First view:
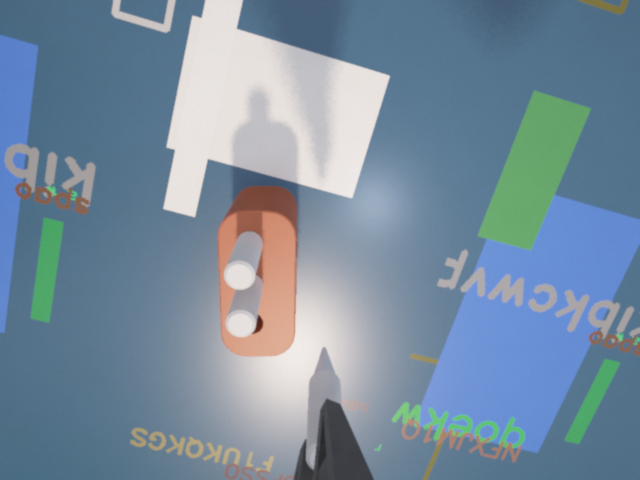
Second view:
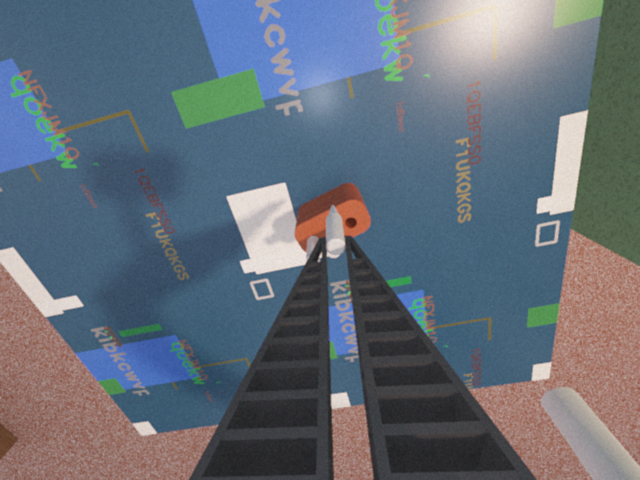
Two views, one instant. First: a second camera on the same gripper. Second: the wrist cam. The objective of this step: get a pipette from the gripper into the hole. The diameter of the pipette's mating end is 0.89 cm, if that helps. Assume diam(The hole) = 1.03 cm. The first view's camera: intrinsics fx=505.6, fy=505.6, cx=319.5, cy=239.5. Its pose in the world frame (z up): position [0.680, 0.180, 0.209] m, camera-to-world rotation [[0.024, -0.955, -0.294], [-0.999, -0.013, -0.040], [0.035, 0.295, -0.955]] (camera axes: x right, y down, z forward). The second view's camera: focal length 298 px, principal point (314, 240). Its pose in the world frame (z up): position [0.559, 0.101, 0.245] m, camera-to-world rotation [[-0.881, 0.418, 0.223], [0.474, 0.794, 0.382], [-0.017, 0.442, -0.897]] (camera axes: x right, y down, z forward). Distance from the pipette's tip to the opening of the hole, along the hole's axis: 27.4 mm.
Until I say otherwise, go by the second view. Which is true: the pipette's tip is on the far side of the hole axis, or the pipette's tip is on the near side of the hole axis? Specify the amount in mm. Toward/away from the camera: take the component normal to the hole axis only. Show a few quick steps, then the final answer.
The second view: tip at (332, 206), hole at (350, 222)
The first view: tip at (324, 349), hole at (251, 323)
Let g be the gap along the axis, d the offset away from the second view's camera, and s the offset to the right in the second view
s ≈ -11.5 mm
In the second view it looks -15.0 mm out along the axis: 0.4 g + 0.92 d + 0.05 s = -15.0
In the first view it looks 4.3 mm out along the axis: 0.45 g - 0.07 d + 0.89 s = 4.3
Solving: g = 28.0 mm, d = -27.8 mm
Answer: Near side, 27.8 mm
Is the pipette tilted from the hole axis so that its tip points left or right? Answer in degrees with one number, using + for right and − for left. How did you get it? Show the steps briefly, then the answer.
Tip at (332, 206)
50 mm back along its center line: (335, 238)
If it were straight, that would be at (336, 235)
The difference has a component of 1.4 px left
At about 1.74 px/mm, that's 1.4 / 1.74 = 0.8 mm
Its tail end leans asin(0.8 / 50) = 1° that way, so its tip points right
Answer: 1
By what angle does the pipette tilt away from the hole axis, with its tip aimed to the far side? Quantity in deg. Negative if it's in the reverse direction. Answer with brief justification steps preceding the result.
Tip at (332, 206)
50 mm back along its center line: (335, 238)
If it were straight, that would be at (336, 235)
The difference has a component of 3.3 px to the far side
At about 1.56 px/mm, that's 3.3 / 1.56 = 2.1 mm
Its tail end leans asin(2.1 / 50) = 2° that way, so its tip points to the near side
Answer: -2
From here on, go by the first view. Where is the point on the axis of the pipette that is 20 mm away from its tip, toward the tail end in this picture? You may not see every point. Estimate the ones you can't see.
(324, 377)
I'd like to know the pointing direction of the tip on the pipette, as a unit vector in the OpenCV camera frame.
[0.00, -0.27, 0.96]
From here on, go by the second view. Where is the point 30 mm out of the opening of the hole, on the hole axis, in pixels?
(354, 238)
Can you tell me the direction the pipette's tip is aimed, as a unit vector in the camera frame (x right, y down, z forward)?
[0.02, -0.48, 0.88]
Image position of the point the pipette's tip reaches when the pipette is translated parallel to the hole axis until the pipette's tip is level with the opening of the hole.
(331, 194)
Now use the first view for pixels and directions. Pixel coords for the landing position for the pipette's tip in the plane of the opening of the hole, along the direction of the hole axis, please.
(321, 316)
